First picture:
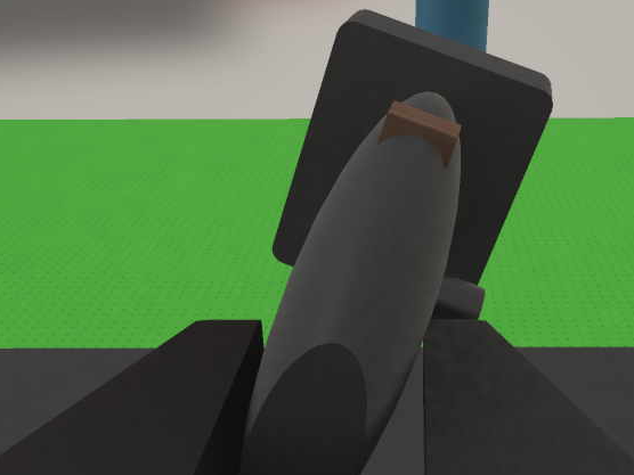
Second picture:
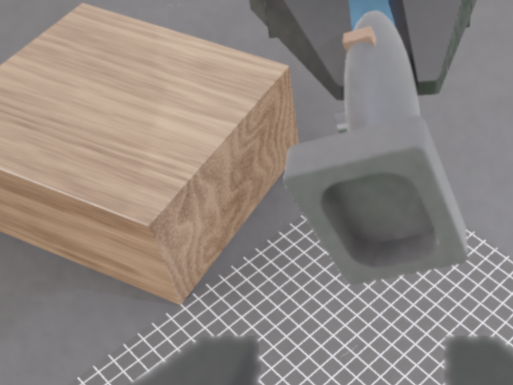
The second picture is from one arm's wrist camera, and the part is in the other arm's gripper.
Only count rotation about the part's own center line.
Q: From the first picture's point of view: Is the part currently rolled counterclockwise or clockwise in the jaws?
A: clockwise
